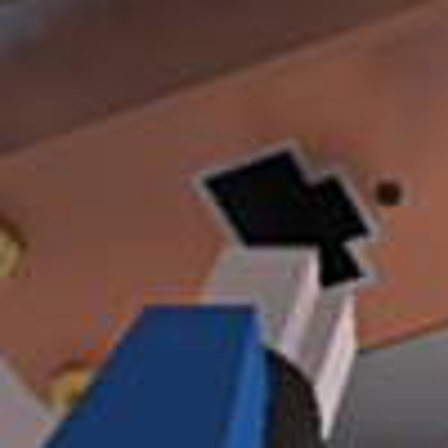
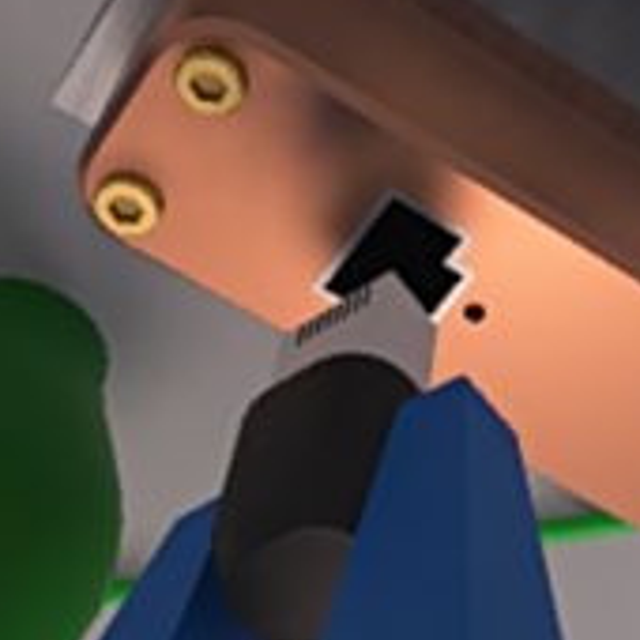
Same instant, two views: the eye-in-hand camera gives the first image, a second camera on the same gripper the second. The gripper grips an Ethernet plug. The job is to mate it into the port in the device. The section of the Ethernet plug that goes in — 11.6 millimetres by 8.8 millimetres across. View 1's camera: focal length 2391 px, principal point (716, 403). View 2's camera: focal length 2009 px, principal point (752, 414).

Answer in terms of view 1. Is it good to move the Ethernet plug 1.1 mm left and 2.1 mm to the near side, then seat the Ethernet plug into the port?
Not yet. Swing the Ethernet plug's back end 4° right and 4° to the far side, pivoting on its tip. Roll it 22° counterclockwise, as seen from its back end. Then make that move, and push it straight in.
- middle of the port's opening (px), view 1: (284, 228)
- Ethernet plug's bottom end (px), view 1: (278, 316)
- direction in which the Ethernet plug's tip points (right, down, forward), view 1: [0.05, -0.55, 0.84]
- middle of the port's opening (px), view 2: (392, 263)
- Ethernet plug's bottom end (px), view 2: (360, 330)
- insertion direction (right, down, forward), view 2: [0.00, -0.62, 0.78]
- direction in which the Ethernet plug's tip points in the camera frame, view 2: [-0.06, -0.55, 0.83]
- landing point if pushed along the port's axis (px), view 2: (374, 277)
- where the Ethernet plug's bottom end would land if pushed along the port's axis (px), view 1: (293, 253)
